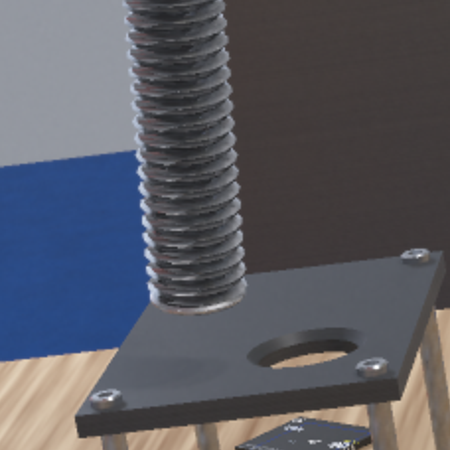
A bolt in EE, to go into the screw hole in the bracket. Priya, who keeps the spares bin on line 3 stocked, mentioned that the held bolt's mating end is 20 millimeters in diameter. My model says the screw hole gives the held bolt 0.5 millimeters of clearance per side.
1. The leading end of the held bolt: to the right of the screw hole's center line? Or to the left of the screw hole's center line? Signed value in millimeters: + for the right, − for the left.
-20
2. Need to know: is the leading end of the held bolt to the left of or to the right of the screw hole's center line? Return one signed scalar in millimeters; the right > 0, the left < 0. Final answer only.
-20
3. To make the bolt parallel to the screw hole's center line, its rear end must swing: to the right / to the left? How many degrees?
5.1 degrees left
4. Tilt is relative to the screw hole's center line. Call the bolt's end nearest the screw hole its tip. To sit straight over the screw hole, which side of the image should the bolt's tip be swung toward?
Right
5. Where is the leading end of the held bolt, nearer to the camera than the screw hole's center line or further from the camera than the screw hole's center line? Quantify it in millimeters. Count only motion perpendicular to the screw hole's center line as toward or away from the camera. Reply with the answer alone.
7 mm nearer
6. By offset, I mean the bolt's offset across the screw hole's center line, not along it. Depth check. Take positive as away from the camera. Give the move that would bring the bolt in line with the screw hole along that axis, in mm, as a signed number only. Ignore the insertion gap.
+7
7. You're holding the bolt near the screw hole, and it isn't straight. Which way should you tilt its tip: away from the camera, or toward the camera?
toward
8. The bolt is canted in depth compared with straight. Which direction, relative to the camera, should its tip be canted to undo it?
Toward the camera
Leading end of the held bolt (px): (198, 297)
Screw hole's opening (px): (306, 347)
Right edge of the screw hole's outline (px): (357, 338)
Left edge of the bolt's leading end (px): (153, 301)
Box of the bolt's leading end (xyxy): [153, 279, 243, 315]
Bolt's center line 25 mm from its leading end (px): (188, 182)
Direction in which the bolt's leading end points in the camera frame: [0.02, 0.93, 0.36]
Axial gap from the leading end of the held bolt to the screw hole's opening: 17 mm
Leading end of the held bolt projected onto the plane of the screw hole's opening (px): (212, 374)
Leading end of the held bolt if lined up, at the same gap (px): (293, 271)
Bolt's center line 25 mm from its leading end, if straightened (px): (177, 178)
